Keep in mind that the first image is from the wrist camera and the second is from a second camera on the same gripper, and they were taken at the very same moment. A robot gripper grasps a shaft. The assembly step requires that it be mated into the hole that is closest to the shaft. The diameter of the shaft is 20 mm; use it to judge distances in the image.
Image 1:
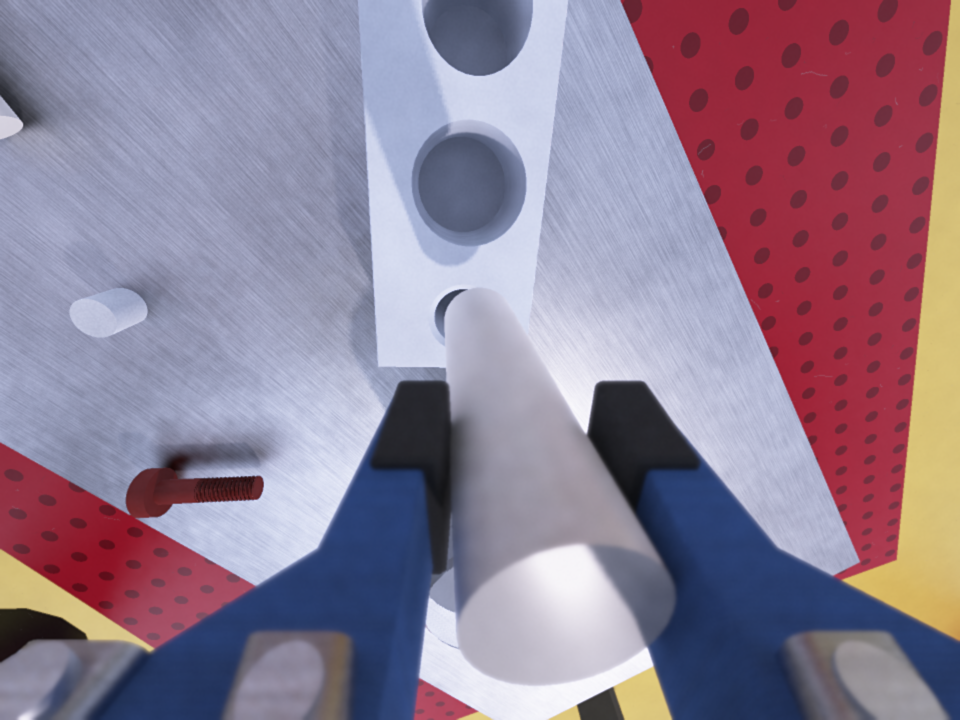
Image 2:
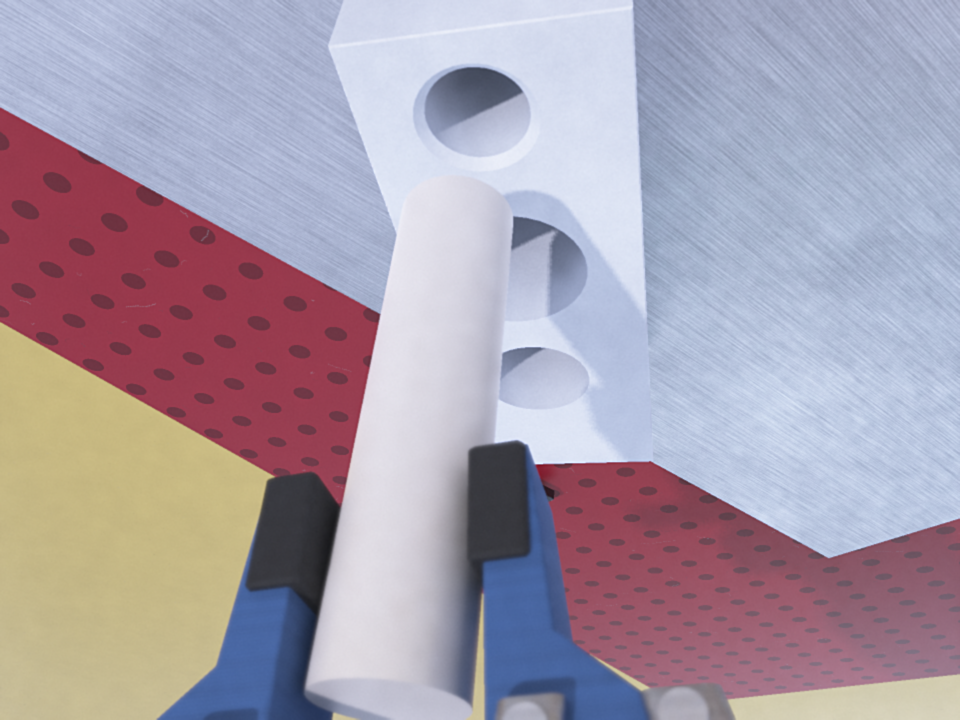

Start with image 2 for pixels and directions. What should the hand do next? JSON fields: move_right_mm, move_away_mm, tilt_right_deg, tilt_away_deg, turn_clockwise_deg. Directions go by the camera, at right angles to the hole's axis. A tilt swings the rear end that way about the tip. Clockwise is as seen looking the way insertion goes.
{"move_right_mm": 1.0, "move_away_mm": -6.7, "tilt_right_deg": 0, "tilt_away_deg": 0, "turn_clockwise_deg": 0}
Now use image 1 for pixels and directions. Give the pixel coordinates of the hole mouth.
x=463, y=319
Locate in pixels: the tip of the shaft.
x=479, y=321
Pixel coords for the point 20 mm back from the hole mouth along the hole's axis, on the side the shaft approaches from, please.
x=467, y=341
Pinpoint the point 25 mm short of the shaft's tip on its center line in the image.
x=489, y=356
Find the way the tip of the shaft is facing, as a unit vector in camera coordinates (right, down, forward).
[-0.10, -0.41, 0.91]
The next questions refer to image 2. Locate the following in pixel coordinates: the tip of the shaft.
x=457, y=218
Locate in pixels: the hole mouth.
x=476, y=120
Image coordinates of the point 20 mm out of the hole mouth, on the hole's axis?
x=466, y=192
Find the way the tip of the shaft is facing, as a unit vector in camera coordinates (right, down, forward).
[0.08, -0.79, 0.60]
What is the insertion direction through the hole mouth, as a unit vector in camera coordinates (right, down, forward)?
[0.08, -0.79, 0.60]
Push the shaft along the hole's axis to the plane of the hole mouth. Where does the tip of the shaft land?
x=467, y=148
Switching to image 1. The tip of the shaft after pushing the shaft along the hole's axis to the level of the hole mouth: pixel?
x=473, y=302
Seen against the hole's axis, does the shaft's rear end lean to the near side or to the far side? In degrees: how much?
0 degrees
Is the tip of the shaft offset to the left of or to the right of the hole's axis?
Right
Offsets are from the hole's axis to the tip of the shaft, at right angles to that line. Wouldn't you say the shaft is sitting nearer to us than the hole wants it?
Yes
